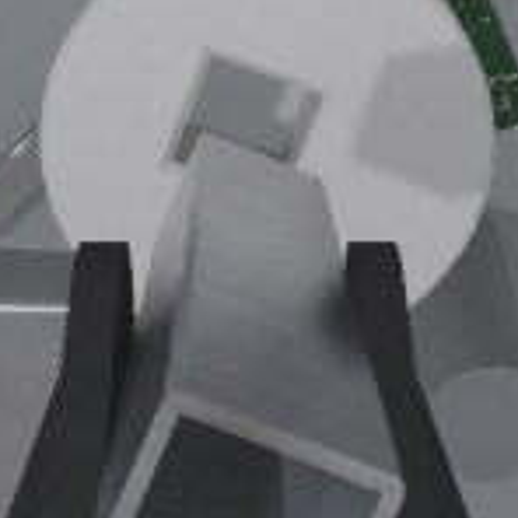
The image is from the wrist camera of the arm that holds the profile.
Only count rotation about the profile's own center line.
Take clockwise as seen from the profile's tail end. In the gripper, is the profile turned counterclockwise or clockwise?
clockwise

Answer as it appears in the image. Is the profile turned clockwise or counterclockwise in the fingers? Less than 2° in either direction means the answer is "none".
clockwise

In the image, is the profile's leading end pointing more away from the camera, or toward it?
away

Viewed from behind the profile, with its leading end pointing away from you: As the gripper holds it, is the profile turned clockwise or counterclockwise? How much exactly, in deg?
clockwise, 23°
